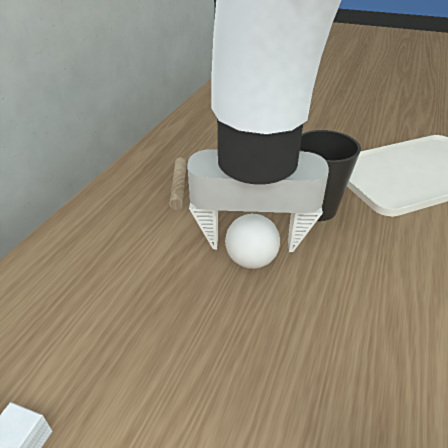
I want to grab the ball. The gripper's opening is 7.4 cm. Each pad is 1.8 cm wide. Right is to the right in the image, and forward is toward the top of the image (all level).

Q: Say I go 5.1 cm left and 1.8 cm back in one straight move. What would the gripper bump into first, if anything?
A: The ball
